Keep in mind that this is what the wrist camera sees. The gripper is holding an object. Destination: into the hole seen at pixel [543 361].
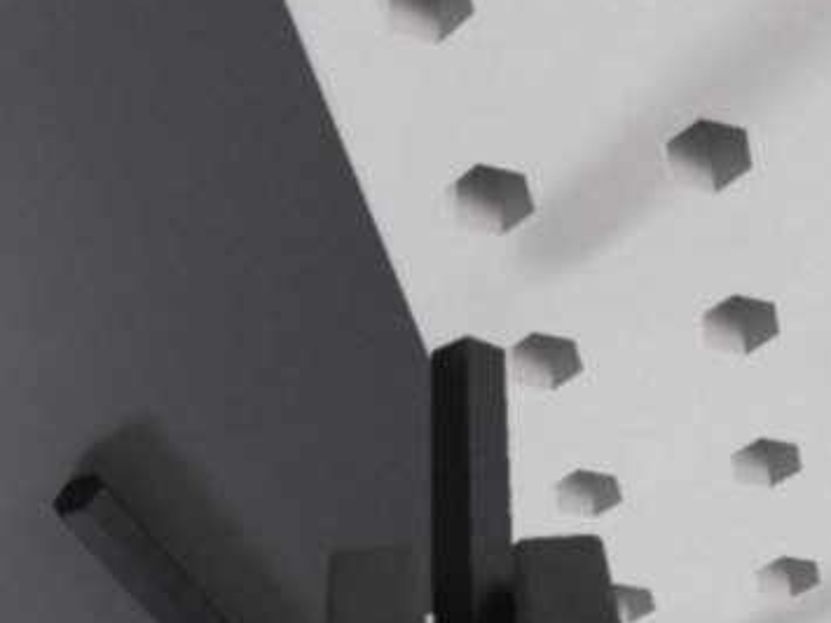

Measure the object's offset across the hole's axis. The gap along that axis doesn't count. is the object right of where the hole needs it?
no

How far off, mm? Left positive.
8.7 mm

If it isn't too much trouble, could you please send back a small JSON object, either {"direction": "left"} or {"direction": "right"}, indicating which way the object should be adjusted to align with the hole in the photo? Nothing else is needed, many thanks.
{"direction": "right"}

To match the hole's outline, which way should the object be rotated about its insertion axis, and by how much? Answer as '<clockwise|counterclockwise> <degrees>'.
counterclockwise 13.2

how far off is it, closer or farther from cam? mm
closer, 6.8 mm
